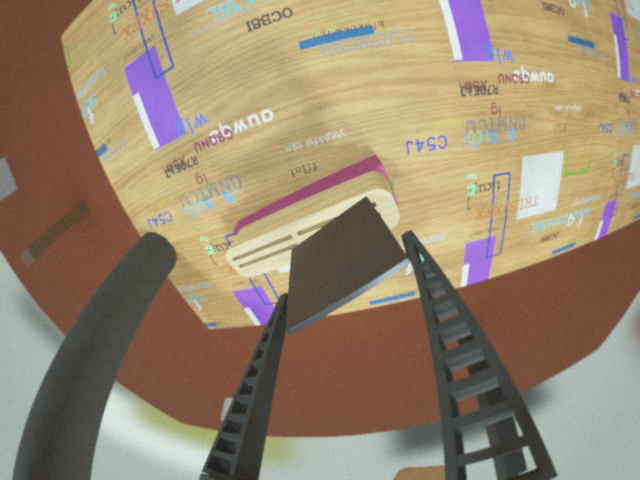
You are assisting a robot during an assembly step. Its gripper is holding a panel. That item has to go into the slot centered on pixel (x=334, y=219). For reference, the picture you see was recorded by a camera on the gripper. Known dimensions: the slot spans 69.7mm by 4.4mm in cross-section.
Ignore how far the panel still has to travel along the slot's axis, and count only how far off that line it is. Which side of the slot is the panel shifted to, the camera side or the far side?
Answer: The camera side, 4.7 mm.
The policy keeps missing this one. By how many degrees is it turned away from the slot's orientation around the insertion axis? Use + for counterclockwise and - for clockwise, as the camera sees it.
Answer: 10°
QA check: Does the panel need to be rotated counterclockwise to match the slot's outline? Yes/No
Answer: No
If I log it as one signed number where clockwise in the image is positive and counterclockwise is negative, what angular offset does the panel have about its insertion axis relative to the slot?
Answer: -10°
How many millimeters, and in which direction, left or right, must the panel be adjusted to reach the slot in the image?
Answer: 4.1 mm, right
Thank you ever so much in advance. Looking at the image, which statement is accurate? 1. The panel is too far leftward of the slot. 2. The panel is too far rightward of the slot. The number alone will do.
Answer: 1
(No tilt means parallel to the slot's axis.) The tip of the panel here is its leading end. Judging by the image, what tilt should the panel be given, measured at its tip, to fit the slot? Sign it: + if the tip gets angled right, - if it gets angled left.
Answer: 8°
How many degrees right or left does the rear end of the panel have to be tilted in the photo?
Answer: 8° left.
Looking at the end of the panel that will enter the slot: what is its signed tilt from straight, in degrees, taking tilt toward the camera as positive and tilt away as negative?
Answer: -8°
